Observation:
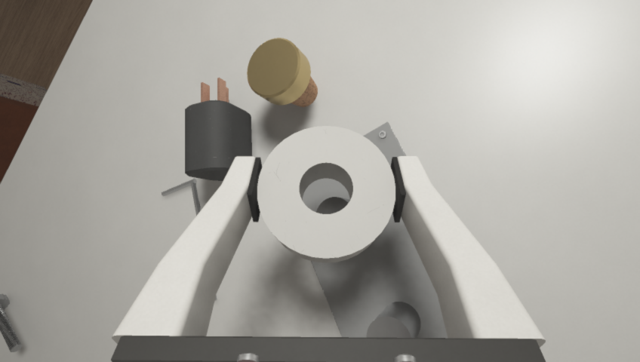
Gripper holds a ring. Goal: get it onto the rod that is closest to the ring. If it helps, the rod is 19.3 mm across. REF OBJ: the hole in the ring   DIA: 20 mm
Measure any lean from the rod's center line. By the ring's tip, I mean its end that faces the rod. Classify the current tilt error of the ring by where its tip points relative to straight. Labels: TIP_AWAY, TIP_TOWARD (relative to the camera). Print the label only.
TIP_AWAY
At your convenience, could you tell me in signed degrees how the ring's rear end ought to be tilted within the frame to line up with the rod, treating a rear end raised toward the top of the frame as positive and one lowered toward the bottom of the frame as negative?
-14°
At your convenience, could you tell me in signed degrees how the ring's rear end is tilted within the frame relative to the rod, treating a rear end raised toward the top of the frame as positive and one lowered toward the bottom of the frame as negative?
+14°
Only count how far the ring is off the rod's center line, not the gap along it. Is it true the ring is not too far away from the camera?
Yes
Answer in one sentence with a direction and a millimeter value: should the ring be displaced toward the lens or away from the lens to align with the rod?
It should be displaced 3 mm away from the lens.
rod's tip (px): (334, 217)
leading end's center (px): (326, 200)
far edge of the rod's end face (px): (315, 215)
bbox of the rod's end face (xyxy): [315, 196, 353, 238]
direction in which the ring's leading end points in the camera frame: [0.02, 0.32, 0.95]
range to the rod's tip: 16.1 cm
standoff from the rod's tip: 18 mm
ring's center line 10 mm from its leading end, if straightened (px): (316, 199)
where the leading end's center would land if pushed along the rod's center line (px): (340, 203)
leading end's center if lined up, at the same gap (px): (319, 216)
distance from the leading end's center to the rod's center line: 7 mm
